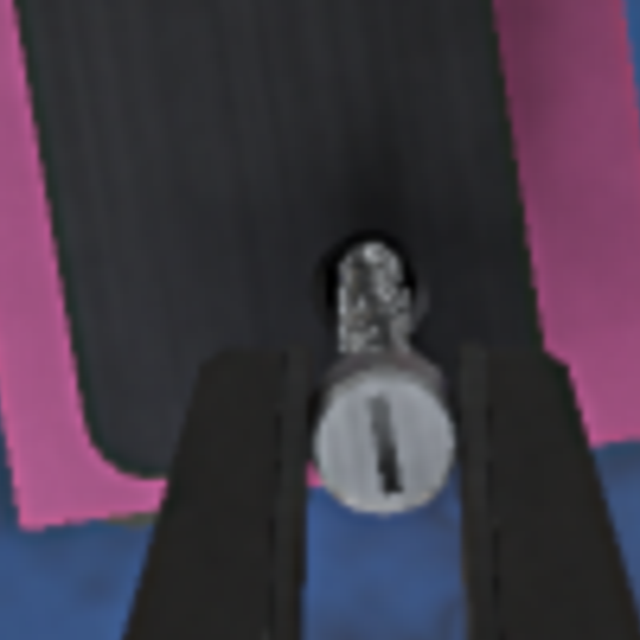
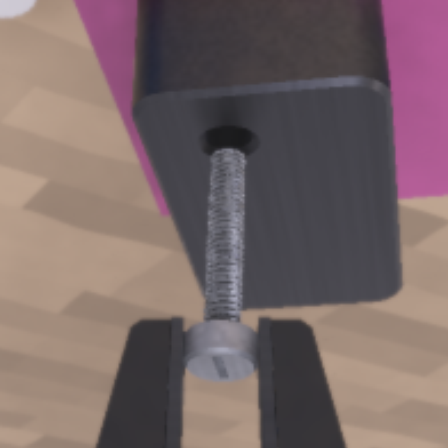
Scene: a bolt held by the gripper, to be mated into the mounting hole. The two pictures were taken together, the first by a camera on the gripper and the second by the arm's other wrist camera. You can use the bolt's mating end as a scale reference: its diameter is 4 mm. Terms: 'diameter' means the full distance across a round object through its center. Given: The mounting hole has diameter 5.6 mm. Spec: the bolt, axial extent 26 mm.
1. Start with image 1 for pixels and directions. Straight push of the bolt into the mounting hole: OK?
Not yet. Swing the bolt's rear end 2° left and 3° towards the camera, pivoting on its tip. Shift the bolt 1.3 mm away from the camera. Then guide it straight in.
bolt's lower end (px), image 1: (370, 274)
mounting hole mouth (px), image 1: (370, 290)
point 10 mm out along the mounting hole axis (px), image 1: (368, 340)
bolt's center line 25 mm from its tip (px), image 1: (384, 440)
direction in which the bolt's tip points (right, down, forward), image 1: [-0.04, -0.13, 0.99]
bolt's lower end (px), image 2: (228, 157)
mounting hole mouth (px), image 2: (228, 142)
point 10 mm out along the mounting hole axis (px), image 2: (228, 220)
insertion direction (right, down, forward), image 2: [0.00, -0.81, 0.59]
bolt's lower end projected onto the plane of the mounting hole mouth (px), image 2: (228, 148)
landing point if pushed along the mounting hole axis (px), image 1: (370, 269)
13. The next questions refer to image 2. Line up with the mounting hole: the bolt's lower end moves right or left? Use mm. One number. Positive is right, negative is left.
0.0
